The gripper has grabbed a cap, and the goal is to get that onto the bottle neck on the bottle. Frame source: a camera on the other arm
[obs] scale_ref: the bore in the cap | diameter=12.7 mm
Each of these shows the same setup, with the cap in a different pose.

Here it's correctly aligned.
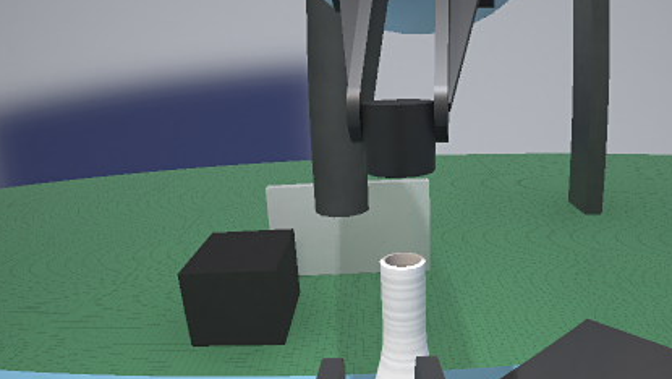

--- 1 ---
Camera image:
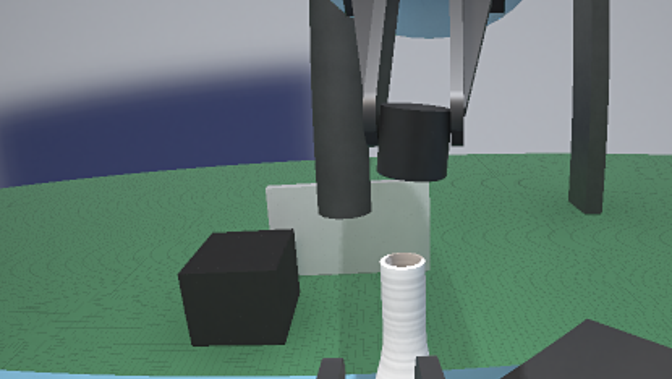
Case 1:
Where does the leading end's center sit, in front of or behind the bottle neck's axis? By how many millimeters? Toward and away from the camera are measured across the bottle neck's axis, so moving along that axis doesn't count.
Behind, 2.1 mm
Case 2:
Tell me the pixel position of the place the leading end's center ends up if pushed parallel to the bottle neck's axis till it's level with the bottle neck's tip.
(413,256)
